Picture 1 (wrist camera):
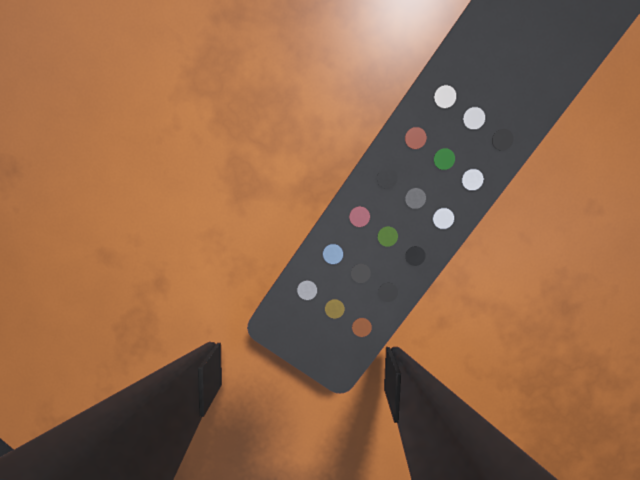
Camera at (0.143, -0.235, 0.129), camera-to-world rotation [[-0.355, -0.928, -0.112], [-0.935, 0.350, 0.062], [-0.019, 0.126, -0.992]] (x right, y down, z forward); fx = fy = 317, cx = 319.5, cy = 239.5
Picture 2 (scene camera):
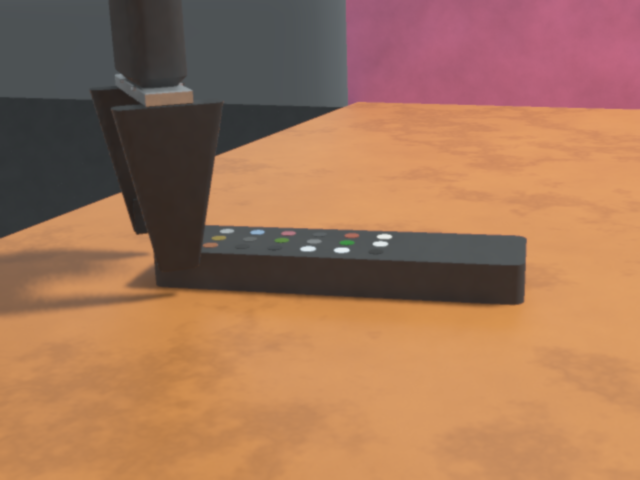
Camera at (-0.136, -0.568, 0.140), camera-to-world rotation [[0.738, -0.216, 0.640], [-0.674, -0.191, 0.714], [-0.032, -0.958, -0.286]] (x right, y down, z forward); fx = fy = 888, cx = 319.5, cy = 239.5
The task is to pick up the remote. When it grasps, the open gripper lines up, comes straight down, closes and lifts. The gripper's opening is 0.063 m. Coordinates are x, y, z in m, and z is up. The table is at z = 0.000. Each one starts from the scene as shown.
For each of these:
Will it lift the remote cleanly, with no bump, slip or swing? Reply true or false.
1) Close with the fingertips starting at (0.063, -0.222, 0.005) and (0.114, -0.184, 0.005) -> true
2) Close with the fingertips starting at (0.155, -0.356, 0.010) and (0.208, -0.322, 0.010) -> true
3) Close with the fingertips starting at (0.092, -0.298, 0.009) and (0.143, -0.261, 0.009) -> false
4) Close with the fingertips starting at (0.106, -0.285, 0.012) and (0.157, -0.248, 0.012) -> true
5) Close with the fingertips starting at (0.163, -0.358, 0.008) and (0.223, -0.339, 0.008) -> false
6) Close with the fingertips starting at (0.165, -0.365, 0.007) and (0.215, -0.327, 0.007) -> true
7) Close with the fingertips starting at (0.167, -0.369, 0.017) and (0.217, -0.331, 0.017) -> false
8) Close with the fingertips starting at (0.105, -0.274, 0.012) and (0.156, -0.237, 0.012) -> true
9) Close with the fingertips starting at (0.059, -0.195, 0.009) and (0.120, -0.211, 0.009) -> false
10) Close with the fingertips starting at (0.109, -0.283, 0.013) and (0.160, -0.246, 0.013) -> true
